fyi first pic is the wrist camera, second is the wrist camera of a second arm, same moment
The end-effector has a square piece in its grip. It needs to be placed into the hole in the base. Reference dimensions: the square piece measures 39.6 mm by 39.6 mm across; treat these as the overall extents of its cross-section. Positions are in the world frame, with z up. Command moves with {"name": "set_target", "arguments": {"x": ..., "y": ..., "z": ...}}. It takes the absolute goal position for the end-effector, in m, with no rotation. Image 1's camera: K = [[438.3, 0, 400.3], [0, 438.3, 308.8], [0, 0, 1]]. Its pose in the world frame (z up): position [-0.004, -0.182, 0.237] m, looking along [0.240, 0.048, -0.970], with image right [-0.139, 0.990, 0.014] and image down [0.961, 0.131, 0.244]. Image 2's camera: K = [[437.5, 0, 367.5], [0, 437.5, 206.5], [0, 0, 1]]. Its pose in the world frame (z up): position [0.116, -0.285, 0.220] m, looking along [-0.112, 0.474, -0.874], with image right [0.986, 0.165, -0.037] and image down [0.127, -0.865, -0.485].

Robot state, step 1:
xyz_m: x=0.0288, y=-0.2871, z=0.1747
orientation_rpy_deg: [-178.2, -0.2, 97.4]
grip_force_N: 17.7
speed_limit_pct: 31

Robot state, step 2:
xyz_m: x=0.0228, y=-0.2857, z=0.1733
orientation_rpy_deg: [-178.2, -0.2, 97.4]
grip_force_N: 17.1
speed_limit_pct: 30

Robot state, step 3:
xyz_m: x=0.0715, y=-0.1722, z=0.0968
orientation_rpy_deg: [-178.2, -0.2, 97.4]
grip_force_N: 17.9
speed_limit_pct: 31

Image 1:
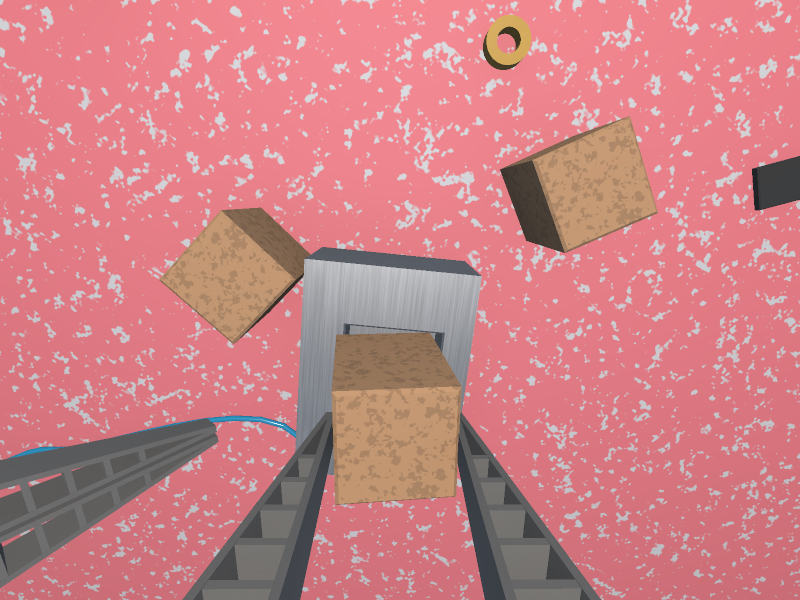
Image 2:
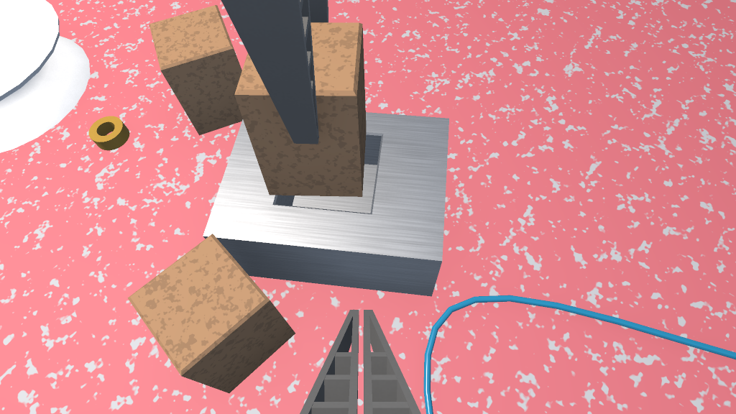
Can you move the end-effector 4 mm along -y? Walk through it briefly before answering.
Now at x=0.0715, y=-0.1722, z=0.0968
Move by x=0.0000, y=-0.0040, z=0.0000
x: 0.0715 + 0.0000 = 0.0715
y: -0.1722 - 0.0040 = -0.1762
z: 0.0968 + 0.0000 = 0.0968
Answer: {"name": "set_target", "arguments": {"x": 0.0715, "y": -0.1762, "z": 0.0968}}
